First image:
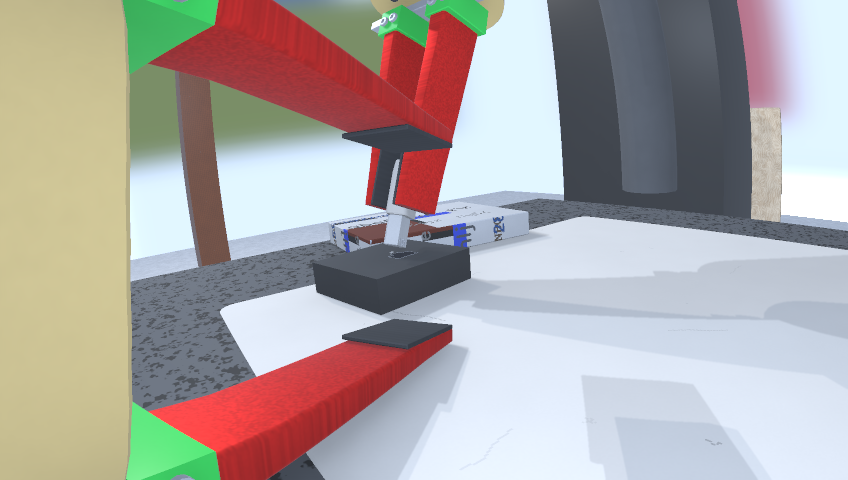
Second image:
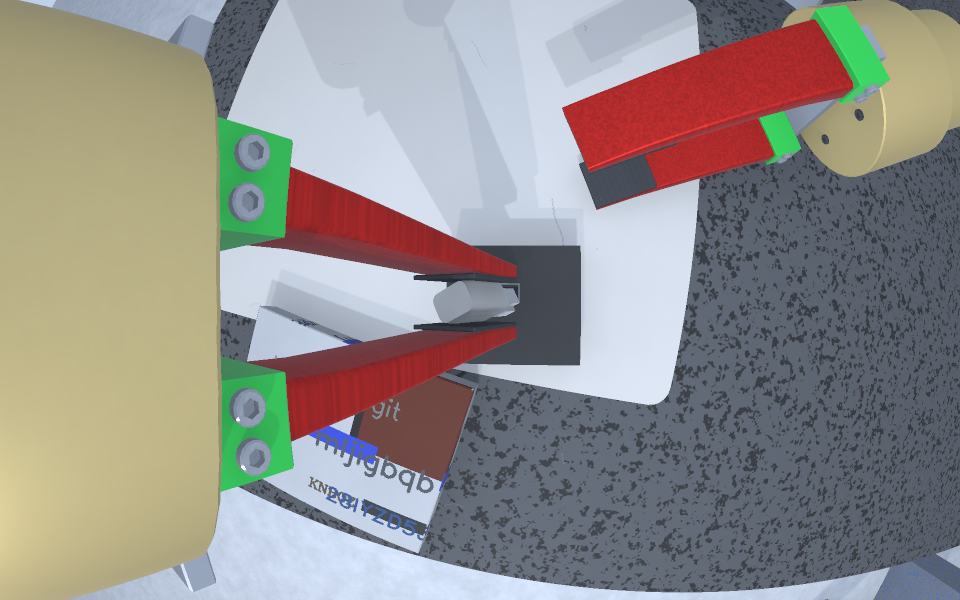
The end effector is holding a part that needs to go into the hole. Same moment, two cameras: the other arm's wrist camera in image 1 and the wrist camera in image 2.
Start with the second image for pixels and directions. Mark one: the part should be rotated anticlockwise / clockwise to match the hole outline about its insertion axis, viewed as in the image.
clockwise

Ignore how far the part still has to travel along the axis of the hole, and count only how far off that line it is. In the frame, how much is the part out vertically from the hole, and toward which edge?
4.2 mm, toward the bottom edge

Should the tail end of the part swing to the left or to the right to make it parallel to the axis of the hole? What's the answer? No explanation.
right

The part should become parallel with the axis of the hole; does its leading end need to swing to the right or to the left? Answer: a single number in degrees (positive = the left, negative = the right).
21.9

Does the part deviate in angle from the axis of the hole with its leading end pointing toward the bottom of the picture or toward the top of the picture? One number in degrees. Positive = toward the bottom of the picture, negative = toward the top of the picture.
-2.1

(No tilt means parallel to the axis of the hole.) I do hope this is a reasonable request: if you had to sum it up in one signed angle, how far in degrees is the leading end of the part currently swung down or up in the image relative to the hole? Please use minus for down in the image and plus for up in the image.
+2.1°

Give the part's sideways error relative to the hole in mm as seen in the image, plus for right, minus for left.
+0.7 mm

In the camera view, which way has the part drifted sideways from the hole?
To the right
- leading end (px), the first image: (395, 246)
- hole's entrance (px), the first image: (403, 254)
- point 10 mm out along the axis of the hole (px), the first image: (401, 235)
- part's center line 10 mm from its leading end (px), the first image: (398, 226)
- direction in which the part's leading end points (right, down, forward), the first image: [-0.16, 0.98, -0.10]
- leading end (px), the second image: (505, 301)
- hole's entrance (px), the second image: (504, 292)
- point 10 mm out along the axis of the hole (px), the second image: (503, 291)
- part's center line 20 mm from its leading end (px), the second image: (483, 301)
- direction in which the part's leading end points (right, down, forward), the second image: [0.48, 0.00, 0.88]
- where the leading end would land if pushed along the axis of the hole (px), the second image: (506, 302)
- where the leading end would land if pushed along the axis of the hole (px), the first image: (396, 254)
